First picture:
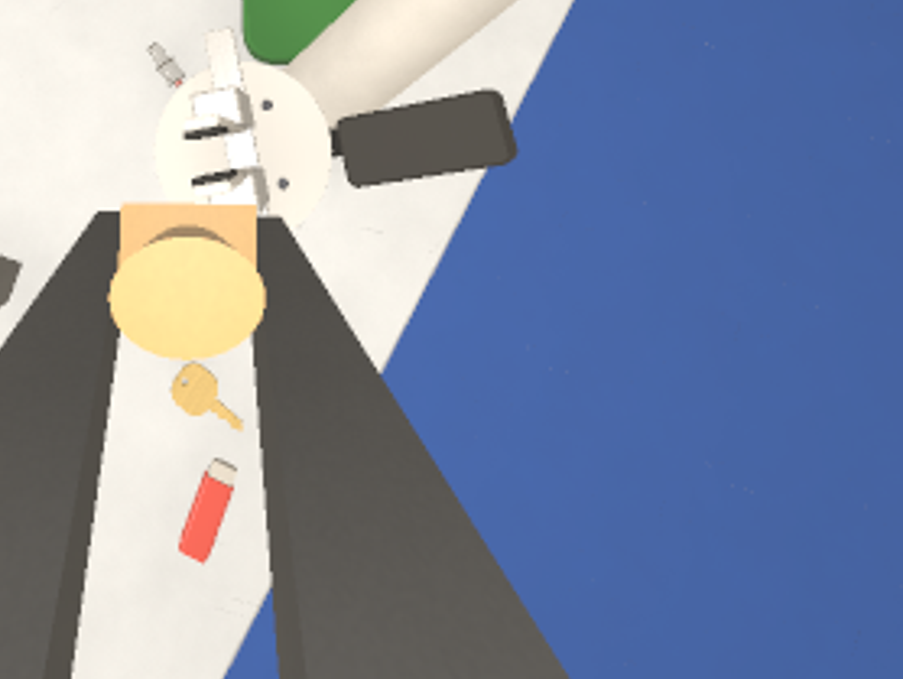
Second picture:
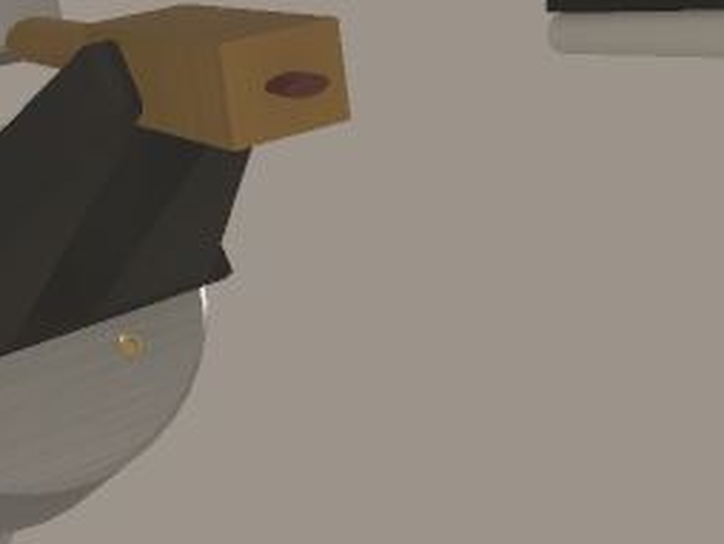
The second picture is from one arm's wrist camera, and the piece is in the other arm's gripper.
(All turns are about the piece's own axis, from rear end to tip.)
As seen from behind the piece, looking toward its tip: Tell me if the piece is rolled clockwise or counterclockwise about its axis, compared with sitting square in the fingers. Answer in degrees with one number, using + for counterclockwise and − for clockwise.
1
